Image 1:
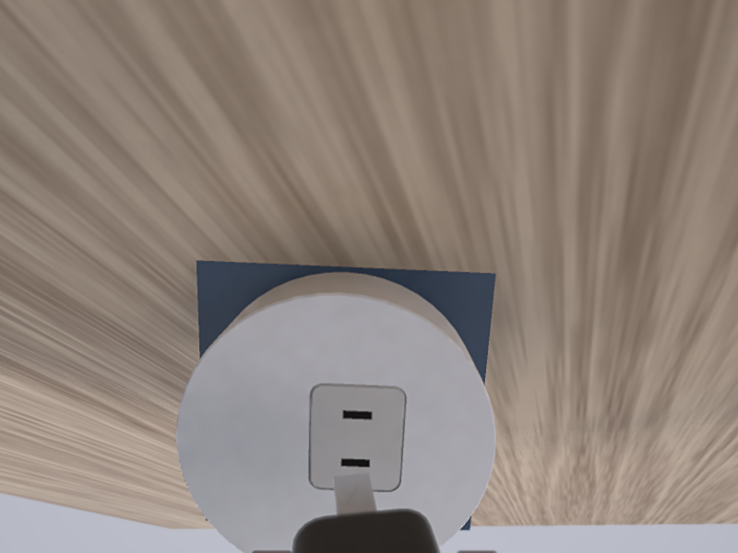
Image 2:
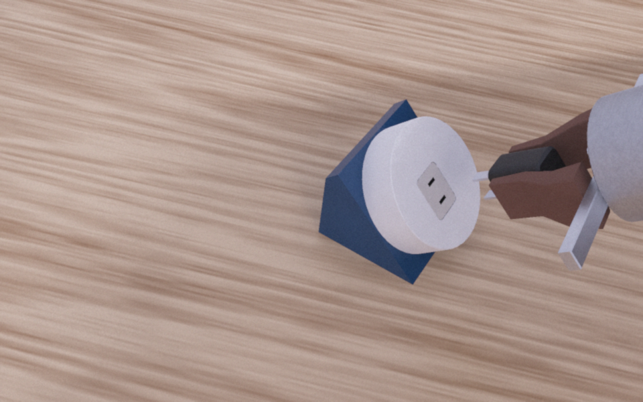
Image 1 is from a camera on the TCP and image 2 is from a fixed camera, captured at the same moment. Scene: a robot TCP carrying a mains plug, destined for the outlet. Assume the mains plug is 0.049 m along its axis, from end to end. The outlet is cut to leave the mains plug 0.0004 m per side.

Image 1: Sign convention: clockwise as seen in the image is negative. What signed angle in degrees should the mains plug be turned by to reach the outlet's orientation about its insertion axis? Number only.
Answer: -3

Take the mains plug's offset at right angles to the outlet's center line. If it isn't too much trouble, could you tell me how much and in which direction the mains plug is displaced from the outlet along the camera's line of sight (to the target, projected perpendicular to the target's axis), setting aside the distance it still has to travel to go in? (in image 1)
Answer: 3.2 mm toward the camera

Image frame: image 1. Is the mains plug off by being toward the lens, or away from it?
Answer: Toward the lens, 3.2 mm.

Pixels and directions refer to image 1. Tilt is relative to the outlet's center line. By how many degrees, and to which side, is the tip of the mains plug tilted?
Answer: 8° to the left

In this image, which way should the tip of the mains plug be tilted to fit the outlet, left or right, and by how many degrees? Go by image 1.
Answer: Right, 8 degrees

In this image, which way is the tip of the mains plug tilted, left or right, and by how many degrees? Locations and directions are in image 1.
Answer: Left, 8 degrees
